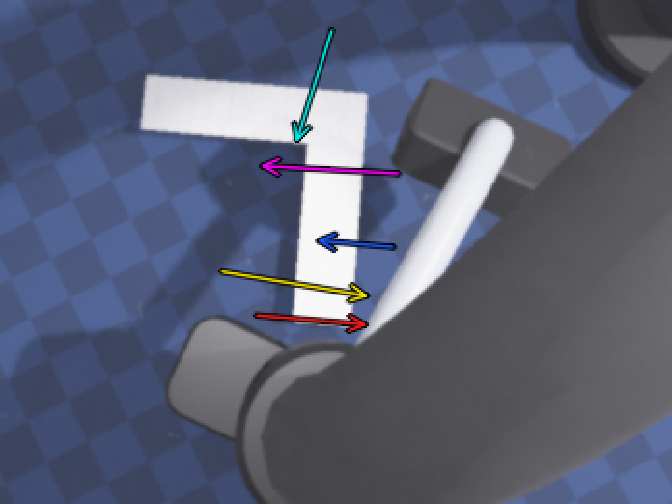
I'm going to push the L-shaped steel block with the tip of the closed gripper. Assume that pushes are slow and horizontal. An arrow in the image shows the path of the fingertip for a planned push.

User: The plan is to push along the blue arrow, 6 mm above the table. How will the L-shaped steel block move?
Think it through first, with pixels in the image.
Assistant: The push goes from (393, 247) to (319, 240).
In the image, it goes mostly left.
The center of mass is at (286, 166).
The push's line passes below the center of mass.
Pushing left, below the center of mass, turns it clockwise.
Answer: It slides, and turns clockwise by about 15° (seen from above).
